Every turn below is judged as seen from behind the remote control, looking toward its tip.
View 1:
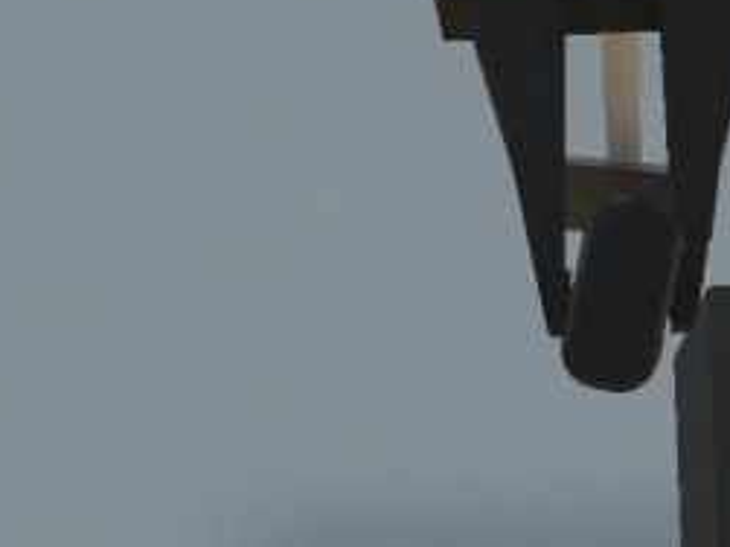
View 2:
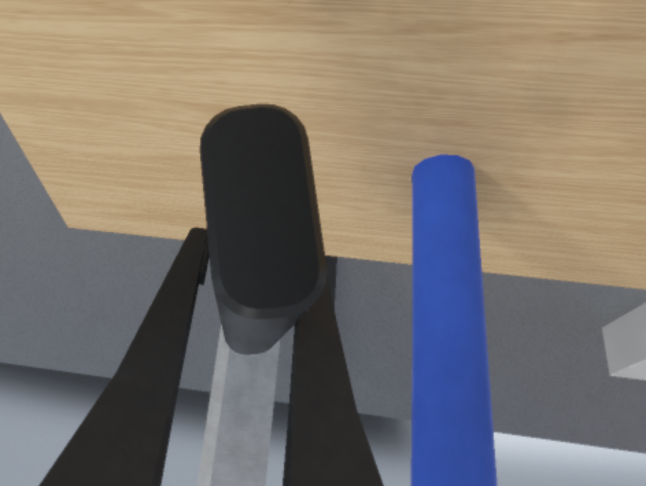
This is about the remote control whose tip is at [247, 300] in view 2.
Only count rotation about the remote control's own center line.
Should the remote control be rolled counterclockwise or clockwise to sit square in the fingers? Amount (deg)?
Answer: clockwise, 13°

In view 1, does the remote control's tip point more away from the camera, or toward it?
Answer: toward
